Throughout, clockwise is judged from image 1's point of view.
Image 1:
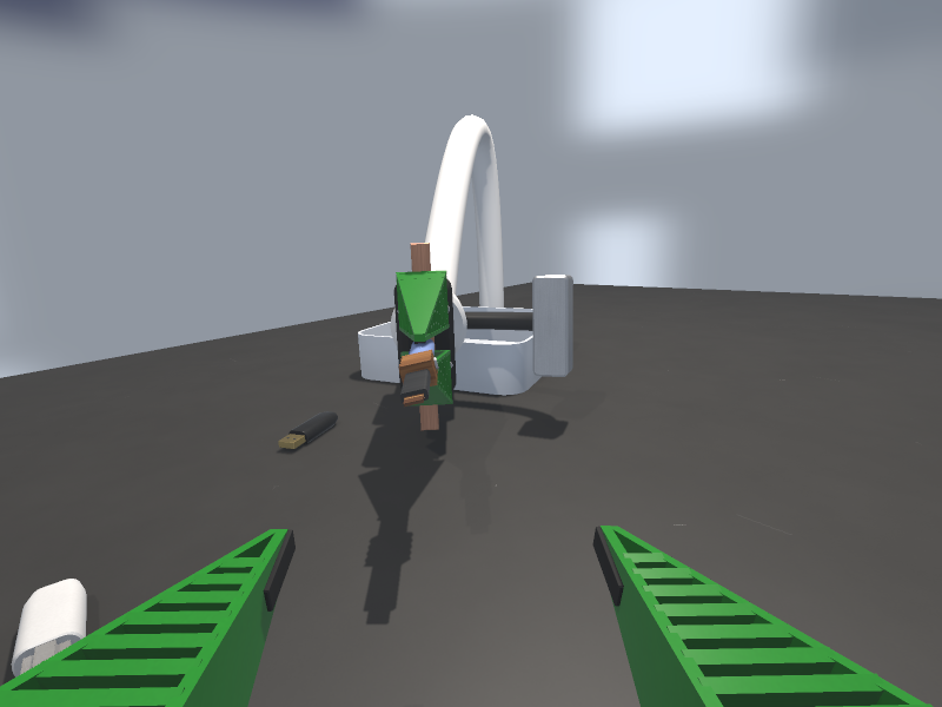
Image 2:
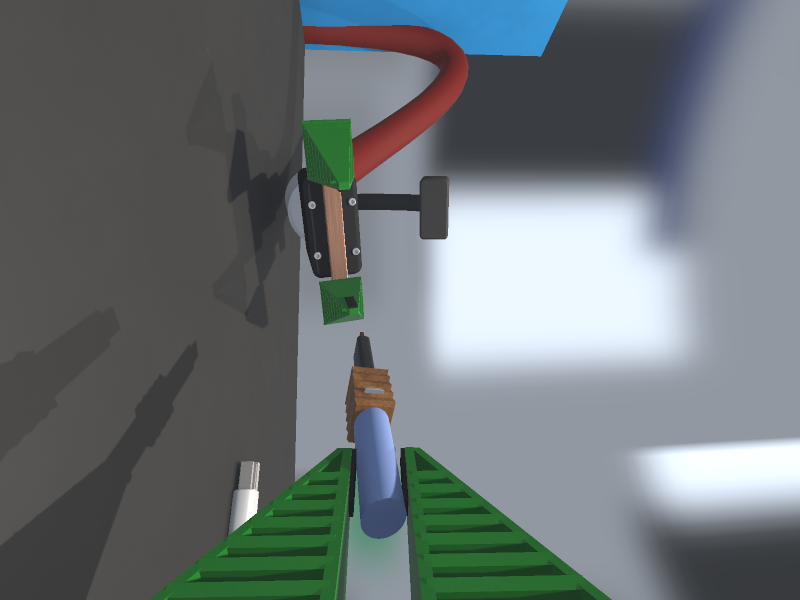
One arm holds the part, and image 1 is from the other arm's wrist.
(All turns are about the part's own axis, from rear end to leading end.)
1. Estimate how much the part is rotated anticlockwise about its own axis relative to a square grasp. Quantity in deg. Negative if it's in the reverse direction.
11

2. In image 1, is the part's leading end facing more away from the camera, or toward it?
toward

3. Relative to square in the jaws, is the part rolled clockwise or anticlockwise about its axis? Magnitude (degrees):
anticlockwise, 11 degrees
